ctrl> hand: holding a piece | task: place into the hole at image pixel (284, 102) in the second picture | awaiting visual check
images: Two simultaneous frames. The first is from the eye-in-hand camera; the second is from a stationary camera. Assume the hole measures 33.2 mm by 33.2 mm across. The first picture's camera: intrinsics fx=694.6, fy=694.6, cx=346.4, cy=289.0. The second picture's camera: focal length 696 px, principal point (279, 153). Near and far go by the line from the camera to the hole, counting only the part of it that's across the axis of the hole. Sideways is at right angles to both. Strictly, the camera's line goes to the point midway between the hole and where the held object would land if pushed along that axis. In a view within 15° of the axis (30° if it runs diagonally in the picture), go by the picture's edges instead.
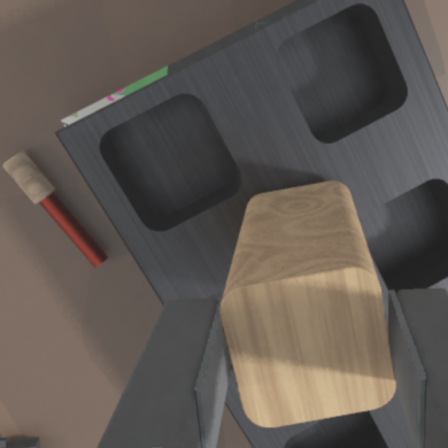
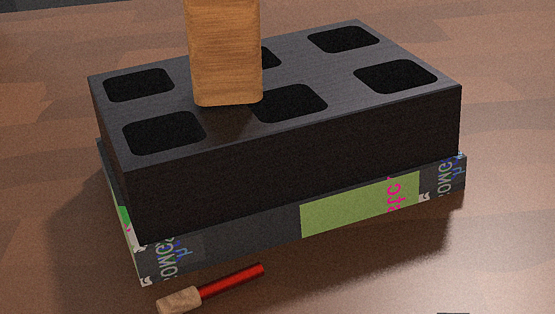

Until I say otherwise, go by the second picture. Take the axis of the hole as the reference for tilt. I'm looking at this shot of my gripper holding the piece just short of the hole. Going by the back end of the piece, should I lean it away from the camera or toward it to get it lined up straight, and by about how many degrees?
Away from the camera, 9°
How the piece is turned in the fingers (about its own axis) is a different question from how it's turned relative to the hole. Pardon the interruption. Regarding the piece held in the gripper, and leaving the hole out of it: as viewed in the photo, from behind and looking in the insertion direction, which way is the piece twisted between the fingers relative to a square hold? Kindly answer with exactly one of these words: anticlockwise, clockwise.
anticlockwise
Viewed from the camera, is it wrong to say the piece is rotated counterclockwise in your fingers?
No
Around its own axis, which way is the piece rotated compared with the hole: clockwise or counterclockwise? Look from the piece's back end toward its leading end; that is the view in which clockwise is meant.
Clockwise
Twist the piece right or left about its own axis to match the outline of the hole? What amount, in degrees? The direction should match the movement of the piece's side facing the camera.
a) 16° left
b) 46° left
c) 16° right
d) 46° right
c
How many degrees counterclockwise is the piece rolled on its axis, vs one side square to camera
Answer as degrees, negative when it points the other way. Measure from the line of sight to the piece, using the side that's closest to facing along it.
0
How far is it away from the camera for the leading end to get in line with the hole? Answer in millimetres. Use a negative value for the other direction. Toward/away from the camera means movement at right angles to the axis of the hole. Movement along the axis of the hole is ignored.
-18
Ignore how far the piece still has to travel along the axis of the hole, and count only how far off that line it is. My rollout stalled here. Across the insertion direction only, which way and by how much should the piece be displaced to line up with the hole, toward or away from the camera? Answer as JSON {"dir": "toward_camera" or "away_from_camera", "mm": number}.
{"dir": "toward_camera", "mm": 18}
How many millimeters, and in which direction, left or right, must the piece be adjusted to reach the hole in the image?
26 mm, right
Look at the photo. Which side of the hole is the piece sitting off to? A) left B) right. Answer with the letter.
A
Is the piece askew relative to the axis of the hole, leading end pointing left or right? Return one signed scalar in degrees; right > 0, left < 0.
-3
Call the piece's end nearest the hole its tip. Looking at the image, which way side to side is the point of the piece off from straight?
Left
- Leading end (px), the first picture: (305, 237)
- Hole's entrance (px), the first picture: (264, 323)
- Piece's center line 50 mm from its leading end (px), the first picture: (307, 295)
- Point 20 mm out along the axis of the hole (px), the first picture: (270, 345)
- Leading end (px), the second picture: (227, 86)
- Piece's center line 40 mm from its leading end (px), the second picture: (222, 11)
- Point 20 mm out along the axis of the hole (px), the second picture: (281, 62)
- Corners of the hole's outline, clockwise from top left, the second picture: (239, 96), (303, 81), (332, 108), (263, 125)
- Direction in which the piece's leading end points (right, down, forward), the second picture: [0.02, 0.78, 0.63]
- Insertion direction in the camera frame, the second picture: [0.08, 0.86, 0.50]
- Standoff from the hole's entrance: 3 mm
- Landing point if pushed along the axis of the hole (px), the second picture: (228, 92)
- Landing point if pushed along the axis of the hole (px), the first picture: (303, 235)
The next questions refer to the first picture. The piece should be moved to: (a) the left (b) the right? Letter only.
a
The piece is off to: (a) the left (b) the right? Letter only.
b
